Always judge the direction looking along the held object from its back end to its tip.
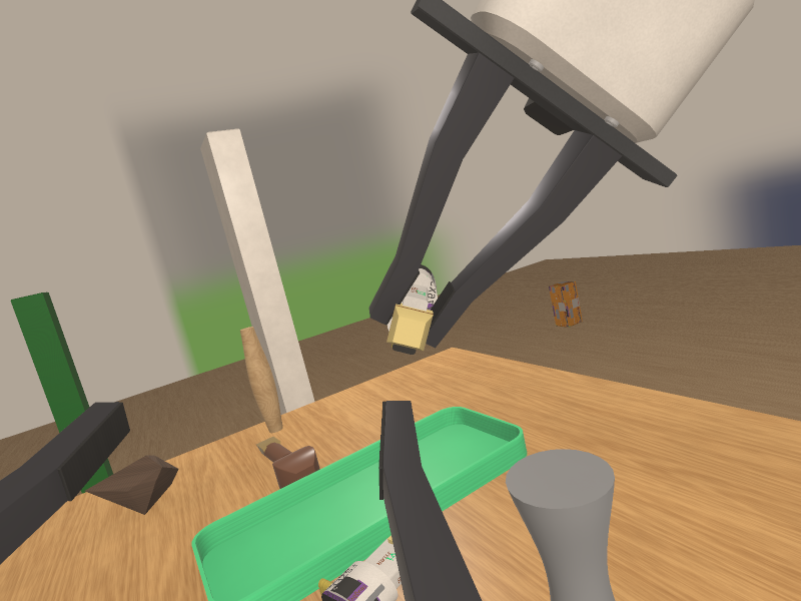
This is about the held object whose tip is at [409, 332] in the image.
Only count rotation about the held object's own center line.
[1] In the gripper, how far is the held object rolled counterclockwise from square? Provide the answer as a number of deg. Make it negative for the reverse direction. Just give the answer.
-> -16
